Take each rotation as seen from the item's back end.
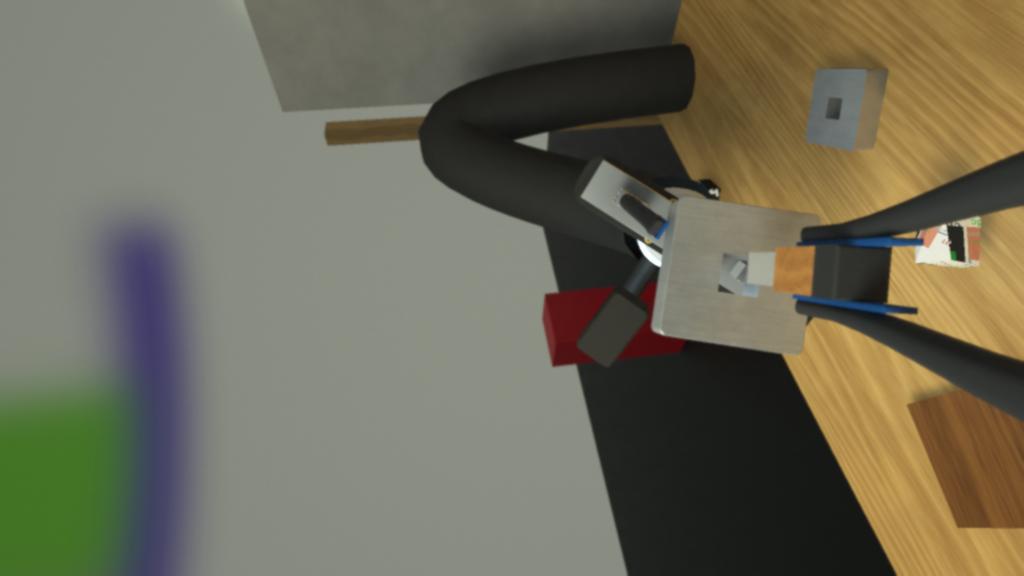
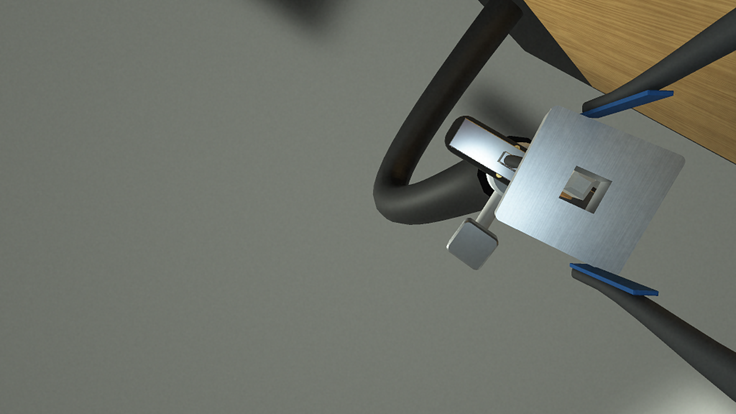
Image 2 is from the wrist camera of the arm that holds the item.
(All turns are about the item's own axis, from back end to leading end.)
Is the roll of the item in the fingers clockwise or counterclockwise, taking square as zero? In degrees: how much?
24 deg clockwise
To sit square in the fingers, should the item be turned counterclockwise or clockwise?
counterclockwise
